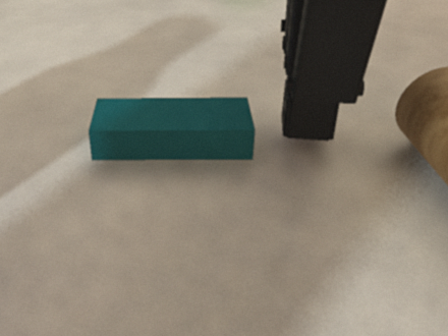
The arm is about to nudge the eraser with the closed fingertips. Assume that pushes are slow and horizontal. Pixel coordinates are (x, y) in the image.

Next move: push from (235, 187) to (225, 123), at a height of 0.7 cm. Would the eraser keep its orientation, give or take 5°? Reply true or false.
false
